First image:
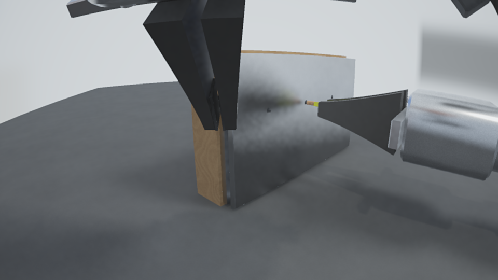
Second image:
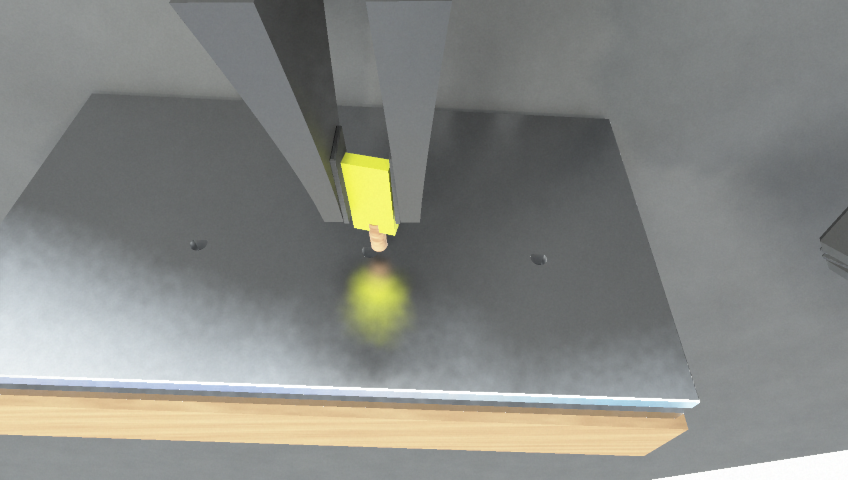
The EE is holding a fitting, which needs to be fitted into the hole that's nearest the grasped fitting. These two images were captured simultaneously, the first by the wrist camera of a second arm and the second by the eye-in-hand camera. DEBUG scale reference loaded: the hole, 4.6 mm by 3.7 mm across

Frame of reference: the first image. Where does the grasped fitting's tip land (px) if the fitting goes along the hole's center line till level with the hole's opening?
(304, 102)
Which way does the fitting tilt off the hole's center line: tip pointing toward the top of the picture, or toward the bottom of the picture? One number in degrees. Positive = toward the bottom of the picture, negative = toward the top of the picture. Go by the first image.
1
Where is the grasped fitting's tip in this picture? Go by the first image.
(307, 103)
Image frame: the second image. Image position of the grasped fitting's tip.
(379, 245)
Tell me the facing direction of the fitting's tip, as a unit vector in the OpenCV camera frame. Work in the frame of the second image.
[0.02, 0.60, 0.80]
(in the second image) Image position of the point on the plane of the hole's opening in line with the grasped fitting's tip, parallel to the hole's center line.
(379, 252)
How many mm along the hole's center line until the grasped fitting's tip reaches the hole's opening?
3.5 mm
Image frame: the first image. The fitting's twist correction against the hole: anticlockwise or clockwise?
The twist correction is anticlockwise.
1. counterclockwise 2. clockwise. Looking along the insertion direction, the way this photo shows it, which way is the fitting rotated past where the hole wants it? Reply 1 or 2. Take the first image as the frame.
2
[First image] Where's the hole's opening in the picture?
(305, 102)
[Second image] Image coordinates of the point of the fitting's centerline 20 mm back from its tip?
(371, 196)
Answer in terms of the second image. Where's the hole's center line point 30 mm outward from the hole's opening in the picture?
(364, 176)
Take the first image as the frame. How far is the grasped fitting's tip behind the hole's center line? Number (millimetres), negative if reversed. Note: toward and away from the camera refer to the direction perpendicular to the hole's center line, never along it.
-2.8
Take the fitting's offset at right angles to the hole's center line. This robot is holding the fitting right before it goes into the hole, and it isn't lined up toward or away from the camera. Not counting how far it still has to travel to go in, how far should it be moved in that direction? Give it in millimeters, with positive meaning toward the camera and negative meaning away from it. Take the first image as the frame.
-2.8 mm
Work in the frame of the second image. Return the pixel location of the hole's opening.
(370, 251)
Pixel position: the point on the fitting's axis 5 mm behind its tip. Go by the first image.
(313, 104)
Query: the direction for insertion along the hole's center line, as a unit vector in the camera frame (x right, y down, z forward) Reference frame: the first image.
[-0.71, -0.21, 0.67]
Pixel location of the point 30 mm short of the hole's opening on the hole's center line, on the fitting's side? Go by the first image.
(338, 108)
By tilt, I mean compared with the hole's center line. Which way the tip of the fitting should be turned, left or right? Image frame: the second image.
It should be turned to the left.
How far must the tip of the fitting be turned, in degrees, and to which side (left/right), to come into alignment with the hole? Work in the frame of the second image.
4 degrees, left
